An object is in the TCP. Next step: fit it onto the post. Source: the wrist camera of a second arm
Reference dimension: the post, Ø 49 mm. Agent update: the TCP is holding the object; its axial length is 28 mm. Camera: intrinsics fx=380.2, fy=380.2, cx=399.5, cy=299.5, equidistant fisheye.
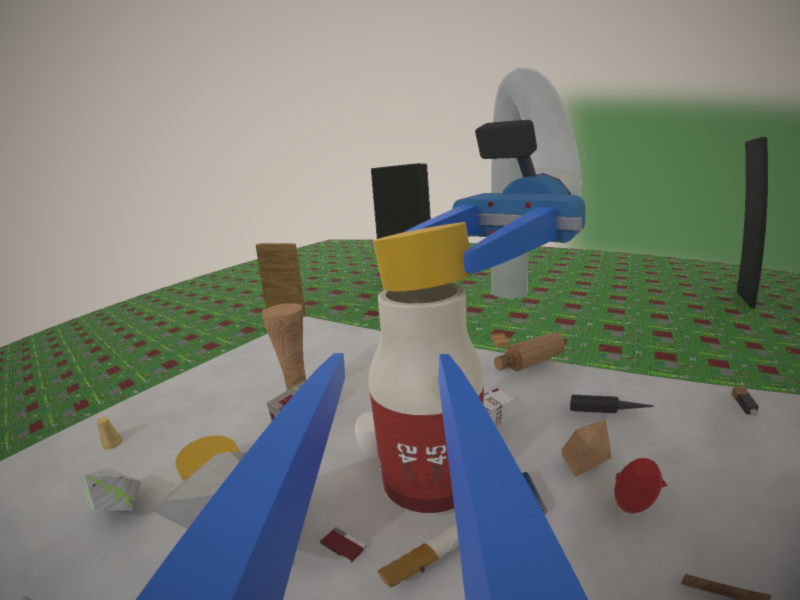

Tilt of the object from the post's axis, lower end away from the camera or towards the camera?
Towards

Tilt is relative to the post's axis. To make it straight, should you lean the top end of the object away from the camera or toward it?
toward

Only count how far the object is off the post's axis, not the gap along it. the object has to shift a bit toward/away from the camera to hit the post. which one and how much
toward, 7 mm

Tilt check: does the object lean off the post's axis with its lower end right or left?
Right
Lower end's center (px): (428, 279)
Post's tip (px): (421, 292)
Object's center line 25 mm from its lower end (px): (420, 236)
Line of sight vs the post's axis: 73 degrees
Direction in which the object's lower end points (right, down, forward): [0.20, 0.96, 0.21]
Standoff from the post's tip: 5 mm
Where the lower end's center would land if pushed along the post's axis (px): (429, 288)
